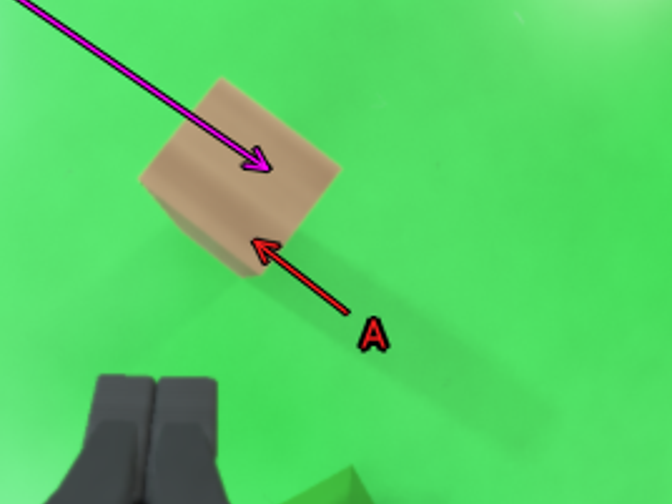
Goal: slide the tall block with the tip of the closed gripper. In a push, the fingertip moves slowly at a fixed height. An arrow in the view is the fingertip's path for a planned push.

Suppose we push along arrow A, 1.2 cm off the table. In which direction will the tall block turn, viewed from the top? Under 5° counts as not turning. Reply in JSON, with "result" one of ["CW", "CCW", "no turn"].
{"result": "no turn"}
